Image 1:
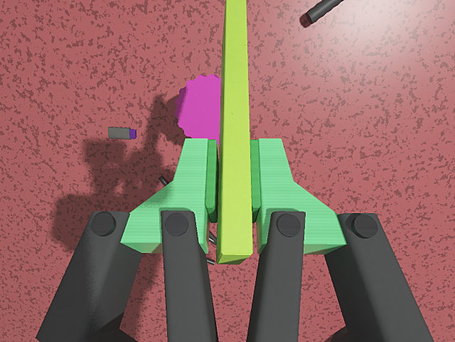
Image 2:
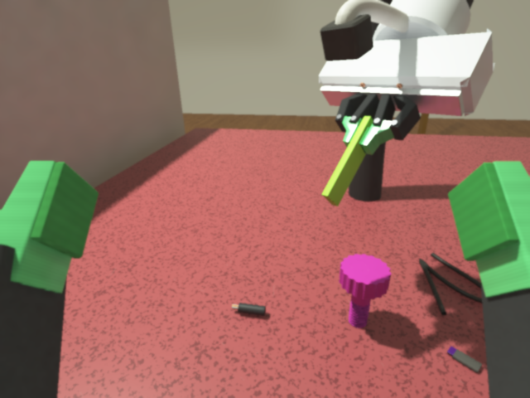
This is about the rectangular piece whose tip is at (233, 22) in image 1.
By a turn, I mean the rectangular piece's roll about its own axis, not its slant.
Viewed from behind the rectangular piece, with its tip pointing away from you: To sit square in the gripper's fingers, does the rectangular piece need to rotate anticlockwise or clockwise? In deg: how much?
anticlockwise, 6°

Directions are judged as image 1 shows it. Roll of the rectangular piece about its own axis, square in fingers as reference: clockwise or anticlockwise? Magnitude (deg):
clockwise, 6°

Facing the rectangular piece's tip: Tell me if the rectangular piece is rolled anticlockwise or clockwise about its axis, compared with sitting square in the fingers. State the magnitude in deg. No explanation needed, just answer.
anticlockwise, 6°
